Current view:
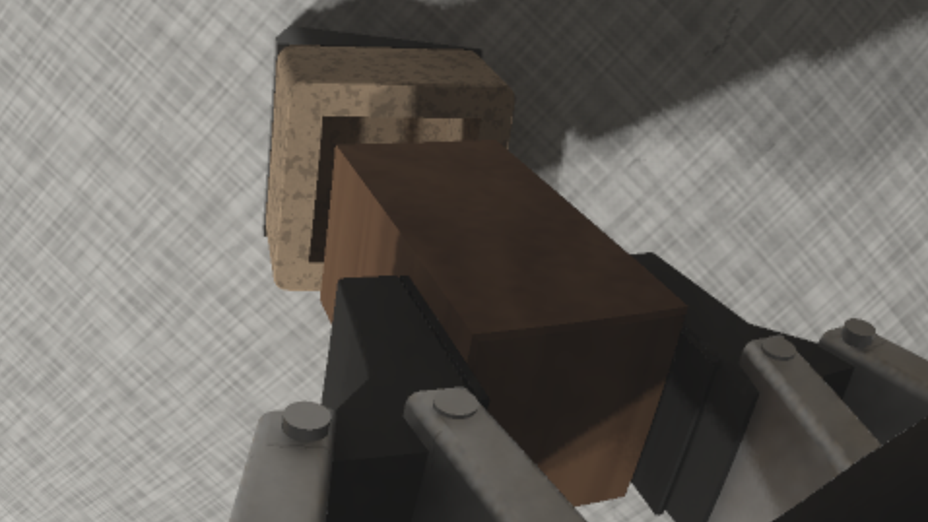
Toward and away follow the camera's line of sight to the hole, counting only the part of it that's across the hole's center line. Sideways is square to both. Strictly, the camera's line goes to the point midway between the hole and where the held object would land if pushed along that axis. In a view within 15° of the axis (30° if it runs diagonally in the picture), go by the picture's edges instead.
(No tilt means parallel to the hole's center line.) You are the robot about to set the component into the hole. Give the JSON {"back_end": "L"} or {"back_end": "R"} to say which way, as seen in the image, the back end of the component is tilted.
{"back_end": "R"}

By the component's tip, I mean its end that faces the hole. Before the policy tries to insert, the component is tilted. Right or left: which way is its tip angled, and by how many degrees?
Left, 7 degrees
